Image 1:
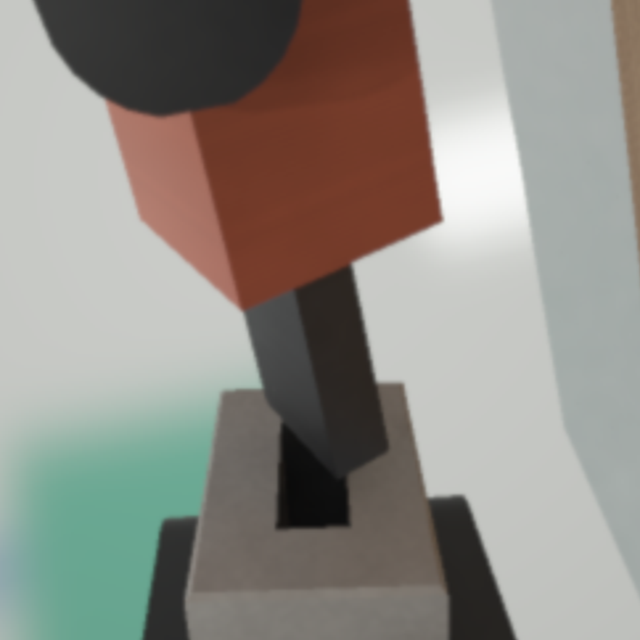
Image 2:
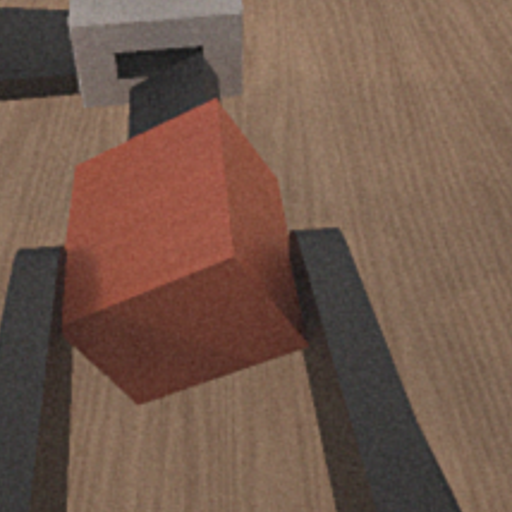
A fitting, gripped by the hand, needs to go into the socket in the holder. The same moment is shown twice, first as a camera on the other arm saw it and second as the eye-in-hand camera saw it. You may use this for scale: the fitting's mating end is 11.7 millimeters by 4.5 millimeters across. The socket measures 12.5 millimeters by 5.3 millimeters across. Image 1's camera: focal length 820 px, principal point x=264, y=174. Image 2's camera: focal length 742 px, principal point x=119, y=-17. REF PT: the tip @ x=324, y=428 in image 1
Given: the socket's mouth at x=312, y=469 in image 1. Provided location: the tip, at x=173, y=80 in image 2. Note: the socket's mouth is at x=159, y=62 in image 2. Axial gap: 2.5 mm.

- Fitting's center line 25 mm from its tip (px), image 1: x=255, y=130
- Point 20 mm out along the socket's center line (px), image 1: x=293, y=231
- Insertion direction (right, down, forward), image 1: [0.08, 0.95, 0.31]
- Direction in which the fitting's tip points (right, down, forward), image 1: [0.21, 0.92, 0.34]
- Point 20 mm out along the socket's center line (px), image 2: x=168, y=176
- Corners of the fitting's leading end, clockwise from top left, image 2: x=132, y=86, x=199, y=52, x=215, y=73, x=148, y=106
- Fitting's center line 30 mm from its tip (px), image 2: x=179, y=253
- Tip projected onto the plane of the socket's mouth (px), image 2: x=172, y=67
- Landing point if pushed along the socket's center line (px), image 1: x=326, y=454
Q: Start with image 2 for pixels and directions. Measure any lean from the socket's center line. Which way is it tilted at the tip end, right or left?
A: right
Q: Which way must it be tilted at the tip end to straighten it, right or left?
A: left
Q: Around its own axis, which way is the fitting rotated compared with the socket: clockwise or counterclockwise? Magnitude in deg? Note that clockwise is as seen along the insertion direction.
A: Counterclockwise, 29°
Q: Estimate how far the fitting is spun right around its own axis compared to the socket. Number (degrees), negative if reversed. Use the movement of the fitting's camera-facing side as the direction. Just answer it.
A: -29
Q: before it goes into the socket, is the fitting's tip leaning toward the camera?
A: no
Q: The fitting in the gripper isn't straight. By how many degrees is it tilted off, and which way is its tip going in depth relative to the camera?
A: 7°, tip away from the camera
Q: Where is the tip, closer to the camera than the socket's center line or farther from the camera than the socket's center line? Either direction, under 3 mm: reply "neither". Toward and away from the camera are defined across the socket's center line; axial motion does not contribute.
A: neither
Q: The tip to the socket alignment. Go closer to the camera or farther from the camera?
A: Closer
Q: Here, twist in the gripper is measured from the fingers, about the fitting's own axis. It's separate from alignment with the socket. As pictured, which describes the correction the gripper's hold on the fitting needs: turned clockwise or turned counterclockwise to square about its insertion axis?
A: It needs to be turned clockwise.
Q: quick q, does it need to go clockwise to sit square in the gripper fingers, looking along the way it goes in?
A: yes
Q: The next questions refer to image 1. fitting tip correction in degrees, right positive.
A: -8
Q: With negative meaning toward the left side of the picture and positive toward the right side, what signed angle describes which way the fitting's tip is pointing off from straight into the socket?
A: +8°
